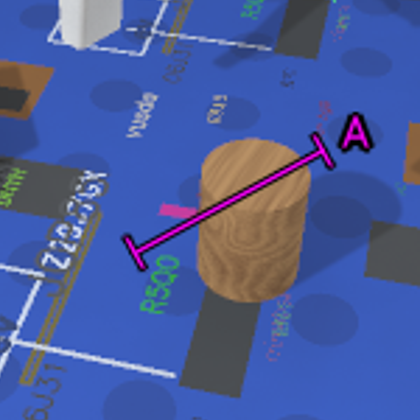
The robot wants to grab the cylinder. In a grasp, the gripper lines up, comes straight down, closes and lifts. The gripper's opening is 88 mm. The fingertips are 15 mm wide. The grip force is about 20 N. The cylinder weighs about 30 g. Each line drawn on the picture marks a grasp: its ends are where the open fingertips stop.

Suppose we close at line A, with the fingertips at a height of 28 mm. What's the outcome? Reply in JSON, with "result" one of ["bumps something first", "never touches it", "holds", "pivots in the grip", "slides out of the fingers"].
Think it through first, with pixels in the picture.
Open fingertips: [134, 253] and [322, 150]
Way in: clear.
The fingers overlap it by 17 mm from their tips.
Width at the pads: 36 mm
Once gripped, the pads press on it about 10° from head-on.
Weight: about 30 g
Center of mass: [251, 221], 8 mm horizontally from the middle of where it's gripped
The pads can hold that.
Answer: {"result": "holds"}
